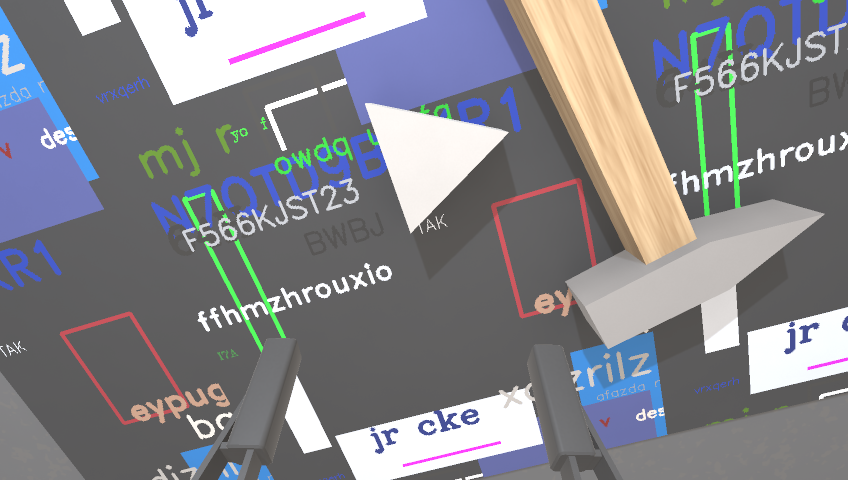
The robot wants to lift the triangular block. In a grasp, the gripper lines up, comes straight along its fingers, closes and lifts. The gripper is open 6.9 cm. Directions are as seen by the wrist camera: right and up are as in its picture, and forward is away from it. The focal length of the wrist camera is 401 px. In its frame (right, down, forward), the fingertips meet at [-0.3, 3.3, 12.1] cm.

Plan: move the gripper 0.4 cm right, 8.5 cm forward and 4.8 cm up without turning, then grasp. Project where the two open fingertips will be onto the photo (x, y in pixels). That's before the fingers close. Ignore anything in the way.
[359, 209] and [493, 213]

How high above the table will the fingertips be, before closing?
0.4 cm

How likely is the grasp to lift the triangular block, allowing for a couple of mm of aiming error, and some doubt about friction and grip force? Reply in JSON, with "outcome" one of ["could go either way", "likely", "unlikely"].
{"outcome": "could go either way"}
